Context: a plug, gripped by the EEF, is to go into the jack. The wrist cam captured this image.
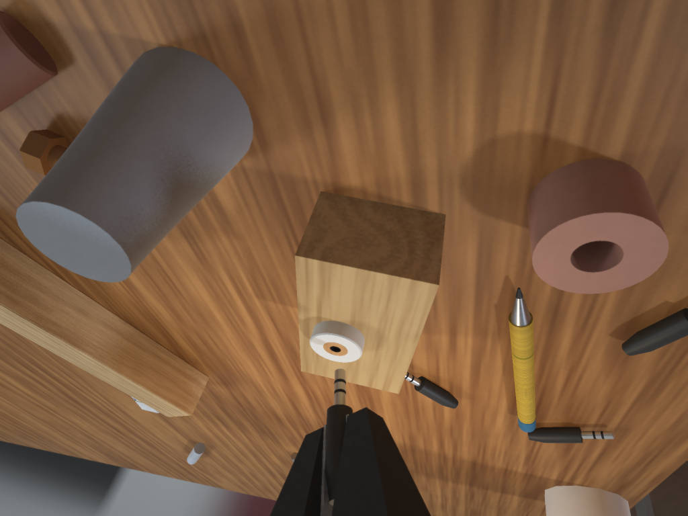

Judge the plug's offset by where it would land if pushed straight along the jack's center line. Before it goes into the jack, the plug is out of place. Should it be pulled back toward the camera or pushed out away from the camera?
Pushed out

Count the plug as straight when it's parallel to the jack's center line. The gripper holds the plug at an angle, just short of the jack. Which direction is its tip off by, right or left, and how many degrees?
Left, 11 degrees

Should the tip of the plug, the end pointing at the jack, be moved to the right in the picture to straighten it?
Yes

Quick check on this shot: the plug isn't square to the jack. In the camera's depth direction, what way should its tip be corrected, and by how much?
Toward the camera, 11°

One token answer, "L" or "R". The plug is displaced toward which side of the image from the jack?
R

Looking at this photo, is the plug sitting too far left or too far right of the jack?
It's sitting too far right.
